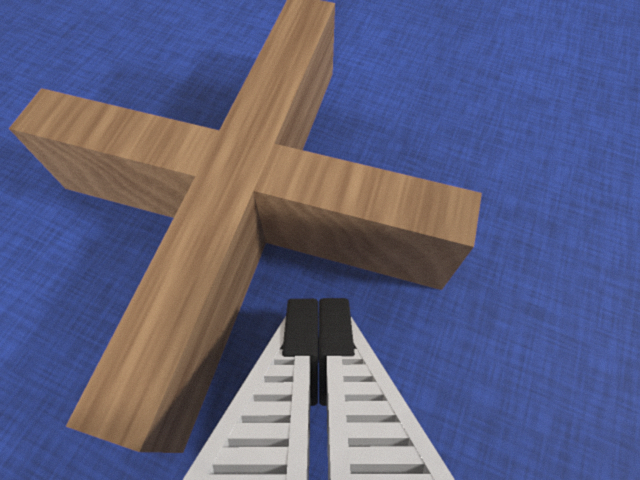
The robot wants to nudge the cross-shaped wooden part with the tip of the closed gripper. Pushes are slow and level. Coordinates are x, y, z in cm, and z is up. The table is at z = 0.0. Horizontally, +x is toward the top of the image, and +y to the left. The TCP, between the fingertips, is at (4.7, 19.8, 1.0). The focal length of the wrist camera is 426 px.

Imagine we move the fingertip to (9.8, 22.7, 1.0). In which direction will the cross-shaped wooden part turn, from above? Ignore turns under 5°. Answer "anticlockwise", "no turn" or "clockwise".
no turn

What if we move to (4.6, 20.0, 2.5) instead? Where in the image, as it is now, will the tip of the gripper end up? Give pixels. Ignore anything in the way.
(311, 308)

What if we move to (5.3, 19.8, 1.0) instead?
(318, 301)
